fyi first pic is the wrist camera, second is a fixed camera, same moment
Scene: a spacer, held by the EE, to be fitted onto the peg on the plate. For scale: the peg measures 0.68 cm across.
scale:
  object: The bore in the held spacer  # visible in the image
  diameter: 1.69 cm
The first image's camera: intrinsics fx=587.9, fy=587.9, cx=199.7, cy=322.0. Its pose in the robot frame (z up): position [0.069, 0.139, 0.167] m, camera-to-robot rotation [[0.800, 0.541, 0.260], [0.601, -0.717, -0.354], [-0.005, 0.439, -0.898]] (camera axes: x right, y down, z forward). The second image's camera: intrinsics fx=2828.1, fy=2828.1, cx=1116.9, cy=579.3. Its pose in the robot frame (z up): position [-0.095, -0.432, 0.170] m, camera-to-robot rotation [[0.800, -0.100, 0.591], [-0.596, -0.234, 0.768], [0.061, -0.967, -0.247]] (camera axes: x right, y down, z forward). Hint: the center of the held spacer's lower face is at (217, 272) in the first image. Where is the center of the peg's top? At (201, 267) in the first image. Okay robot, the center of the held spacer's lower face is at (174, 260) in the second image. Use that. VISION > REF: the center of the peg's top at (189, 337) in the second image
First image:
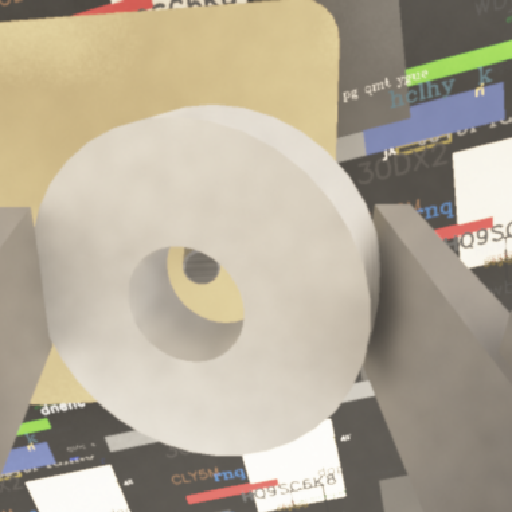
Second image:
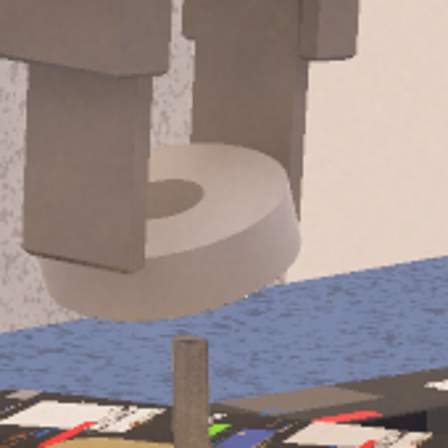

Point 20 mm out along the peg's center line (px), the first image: (201, 315)
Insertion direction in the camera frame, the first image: [0.00, -0.44, 0.90]
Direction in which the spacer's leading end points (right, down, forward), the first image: [0.36, -0.42, 0.83]
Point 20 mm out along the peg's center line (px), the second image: (187, 235)
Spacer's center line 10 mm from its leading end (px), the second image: (163, 214)
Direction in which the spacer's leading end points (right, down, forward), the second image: [0.03, 0.82, 0.57]
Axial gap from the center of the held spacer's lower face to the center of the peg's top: 0.0144 m
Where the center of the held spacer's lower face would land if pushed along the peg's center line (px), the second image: (176, 333)
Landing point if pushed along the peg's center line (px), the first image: (215, 242)

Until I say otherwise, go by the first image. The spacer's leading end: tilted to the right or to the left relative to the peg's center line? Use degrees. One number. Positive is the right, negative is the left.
21

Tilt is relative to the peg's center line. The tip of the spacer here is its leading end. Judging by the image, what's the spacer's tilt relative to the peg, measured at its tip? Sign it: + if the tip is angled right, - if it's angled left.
21°

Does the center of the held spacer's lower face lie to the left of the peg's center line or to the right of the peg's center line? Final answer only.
Right

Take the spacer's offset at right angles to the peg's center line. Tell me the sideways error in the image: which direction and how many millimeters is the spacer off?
Right, 2.6 mm

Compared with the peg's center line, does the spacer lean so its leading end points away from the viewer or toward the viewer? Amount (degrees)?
0 deg

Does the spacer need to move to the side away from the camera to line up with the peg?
Yes

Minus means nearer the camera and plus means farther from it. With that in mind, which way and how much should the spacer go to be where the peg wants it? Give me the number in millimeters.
+4.6 mm

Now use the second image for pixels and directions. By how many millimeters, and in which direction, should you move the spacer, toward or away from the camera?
4.7 mm toward the camera

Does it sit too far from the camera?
Yes.

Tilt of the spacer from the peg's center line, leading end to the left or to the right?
Right

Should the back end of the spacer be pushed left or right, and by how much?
Right, 11°
